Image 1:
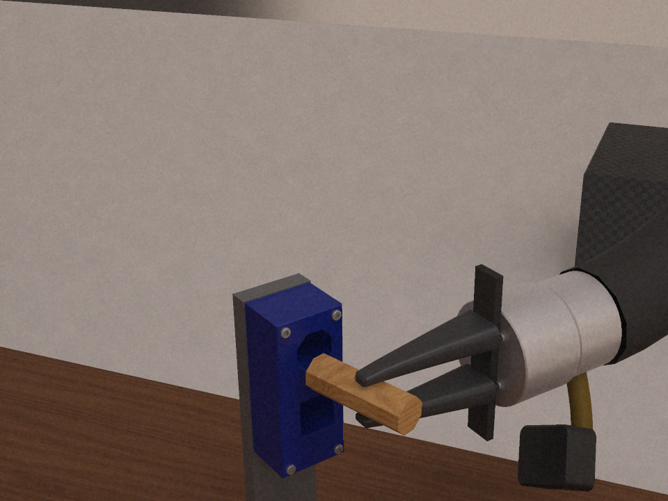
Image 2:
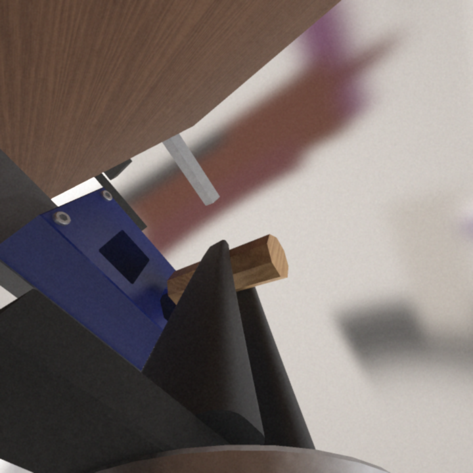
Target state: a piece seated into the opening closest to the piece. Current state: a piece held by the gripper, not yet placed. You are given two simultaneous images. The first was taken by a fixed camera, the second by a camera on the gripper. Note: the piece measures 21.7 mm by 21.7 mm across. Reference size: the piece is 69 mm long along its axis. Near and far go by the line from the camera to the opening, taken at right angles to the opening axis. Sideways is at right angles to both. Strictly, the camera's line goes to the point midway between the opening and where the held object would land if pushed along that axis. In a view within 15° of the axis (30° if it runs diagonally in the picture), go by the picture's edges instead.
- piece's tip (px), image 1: [318, 371]
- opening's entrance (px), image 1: [315, 351]
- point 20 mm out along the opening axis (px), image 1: [334, 365]
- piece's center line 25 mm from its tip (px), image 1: [349, 386]
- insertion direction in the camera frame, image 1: [-0.57, -0.34, 0.75]
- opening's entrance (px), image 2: [175, 306]
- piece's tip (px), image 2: [181, 288]
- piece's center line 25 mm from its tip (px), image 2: [210, 278]
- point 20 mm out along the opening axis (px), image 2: [200, 295]
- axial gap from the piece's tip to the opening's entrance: 9.1 mm
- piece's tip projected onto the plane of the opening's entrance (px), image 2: [170, 293]
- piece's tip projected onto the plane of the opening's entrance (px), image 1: [309, 365]
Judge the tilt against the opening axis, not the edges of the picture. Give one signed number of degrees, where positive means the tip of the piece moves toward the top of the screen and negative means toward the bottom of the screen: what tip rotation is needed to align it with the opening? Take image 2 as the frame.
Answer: -6
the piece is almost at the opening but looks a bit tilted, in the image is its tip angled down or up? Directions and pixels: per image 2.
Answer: its tip is angled up.
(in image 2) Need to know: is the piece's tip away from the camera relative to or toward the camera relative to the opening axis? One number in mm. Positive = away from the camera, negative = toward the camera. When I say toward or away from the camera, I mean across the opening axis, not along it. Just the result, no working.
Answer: -0.4
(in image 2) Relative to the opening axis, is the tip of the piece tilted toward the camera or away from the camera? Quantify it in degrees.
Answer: 13° away
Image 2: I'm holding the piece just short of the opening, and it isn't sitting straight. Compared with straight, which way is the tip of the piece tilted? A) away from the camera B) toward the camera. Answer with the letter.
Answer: A
